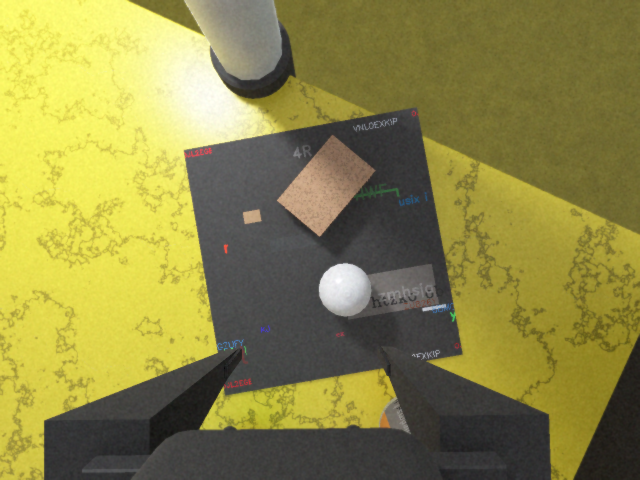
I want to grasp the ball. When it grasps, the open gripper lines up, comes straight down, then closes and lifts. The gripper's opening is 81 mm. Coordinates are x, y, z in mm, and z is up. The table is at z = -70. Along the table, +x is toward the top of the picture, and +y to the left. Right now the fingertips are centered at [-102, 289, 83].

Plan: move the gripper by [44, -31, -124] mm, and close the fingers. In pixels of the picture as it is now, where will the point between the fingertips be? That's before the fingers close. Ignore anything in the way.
[345, 264]

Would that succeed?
No.

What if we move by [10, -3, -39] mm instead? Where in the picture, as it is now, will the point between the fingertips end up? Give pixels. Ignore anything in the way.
[315, 318]

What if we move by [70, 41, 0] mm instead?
[241, 234]

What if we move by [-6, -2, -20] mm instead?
[313, 349]

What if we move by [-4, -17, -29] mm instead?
[335, 341]

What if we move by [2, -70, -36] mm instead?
[409, 330]

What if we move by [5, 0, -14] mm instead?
[310, 337]

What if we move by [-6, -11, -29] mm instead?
[327, 345]

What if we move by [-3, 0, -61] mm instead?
[313, 326]
